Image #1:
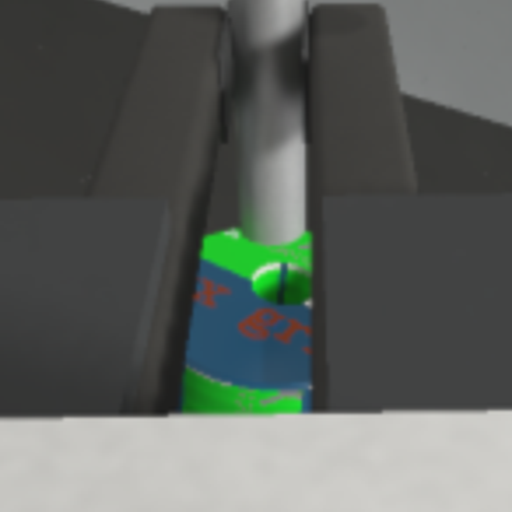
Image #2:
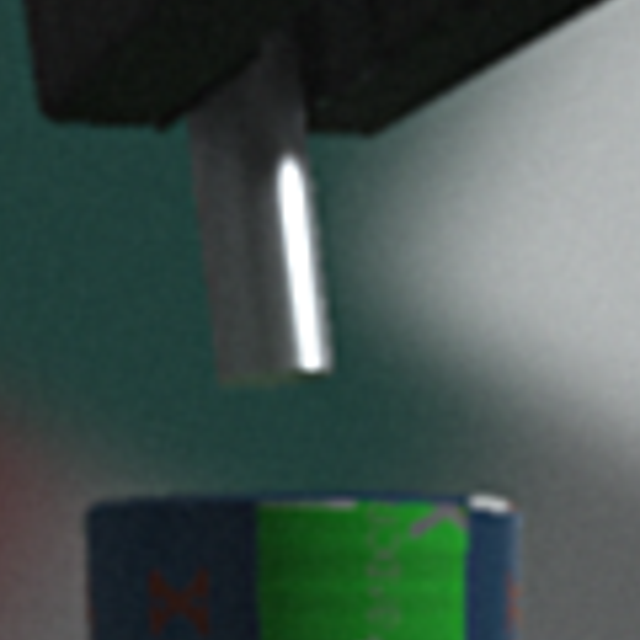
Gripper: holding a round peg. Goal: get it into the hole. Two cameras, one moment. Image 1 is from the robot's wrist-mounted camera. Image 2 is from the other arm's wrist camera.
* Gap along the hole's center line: 9.2 mm
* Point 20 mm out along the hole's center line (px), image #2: [300, 227]
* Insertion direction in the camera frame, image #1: [-0.11, 0.88, 0.46]
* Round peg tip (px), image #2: [275, 378]

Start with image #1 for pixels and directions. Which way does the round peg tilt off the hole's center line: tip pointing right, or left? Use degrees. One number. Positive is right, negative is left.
6

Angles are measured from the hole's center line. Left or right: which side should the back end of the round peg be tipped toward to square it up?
Right
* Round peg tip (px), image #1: [272, 226]

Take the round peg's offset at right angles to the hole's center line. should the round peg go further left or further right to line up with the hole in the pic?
further right
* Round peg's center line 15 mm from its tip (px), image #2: [249, 160]
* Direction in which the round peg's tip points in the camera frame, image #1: [0.00, 0.90, 0.43]
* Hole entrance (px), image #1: [285, 283]
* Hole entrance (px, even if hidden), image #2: [302, 509]

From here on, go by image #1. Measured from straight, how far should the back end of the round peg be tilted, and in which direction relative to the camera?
2°, toward the camera
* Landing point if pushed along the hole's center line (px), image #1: [267, 284]
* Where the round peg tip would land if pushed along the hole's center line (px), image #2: [277, 508]
